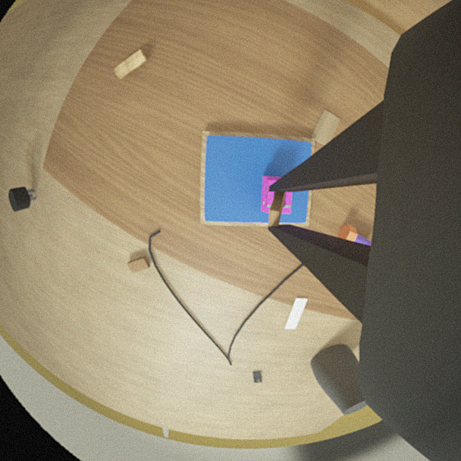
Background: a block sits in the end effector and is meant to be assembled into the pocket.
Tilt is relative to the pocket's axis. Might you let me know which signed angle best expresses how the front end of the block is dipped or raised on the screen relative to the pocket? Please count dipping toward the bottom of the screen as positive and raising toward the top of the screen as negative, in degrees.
-25°

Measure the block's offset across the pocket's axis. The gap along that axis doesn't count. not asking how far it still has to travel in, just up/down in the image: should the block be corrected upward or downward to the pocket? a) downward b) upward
a

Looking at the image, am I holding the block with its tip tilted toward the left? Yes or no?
No

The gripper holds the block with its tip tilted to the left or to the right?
The tip is tilted to the right.

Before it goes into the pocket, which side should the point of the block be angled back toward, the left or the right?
It should be angled back toward the left.

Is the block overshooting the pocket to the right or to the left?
left

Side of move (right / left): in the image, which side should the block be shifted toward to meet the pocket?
Right

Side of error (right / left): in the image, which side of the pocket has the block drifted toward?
Left
